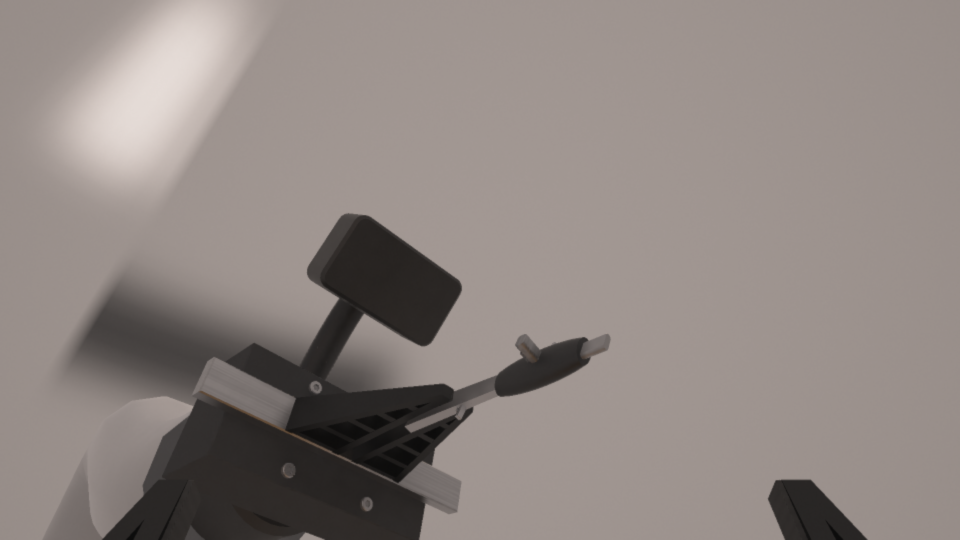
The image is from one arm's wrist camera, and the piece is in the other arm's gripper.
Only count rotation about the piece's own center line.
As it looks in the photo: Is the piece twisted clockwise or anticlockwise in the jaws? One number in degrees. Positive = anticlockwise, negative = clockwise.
-18.2
